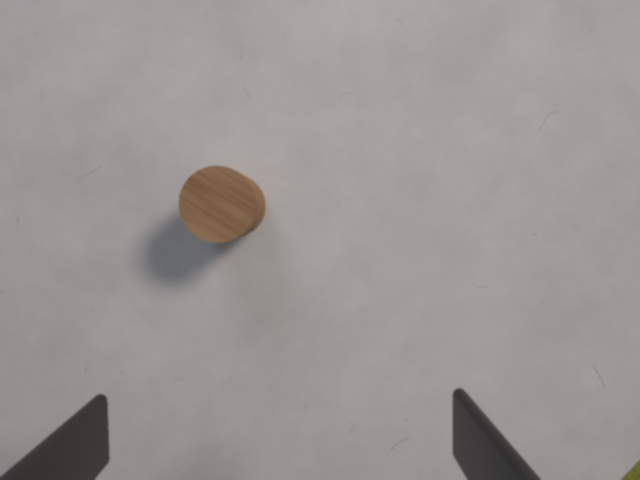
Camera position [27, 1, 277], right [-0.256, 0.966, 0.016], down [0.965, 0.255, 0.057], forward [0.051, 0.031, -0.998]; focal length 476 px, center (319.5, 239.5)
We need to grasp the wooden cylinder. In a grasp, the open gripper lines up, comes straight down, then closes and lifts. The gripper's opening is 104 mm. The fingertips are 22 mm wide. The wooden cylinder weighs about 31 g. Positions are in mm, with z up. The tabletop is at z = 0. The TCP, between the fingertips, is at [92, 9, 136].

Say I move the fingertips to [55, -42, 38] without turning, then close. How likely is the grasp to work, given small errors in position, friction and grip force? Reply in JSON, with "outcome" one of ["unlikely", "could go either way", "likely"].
{"outcome": "could go either way"}

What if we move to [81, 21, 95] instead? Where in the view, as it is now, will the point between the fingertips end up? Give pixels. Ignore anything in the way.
[325, 362]

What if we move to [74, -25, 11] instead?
[245, 281]

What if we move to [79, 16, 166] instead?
[317, 440]
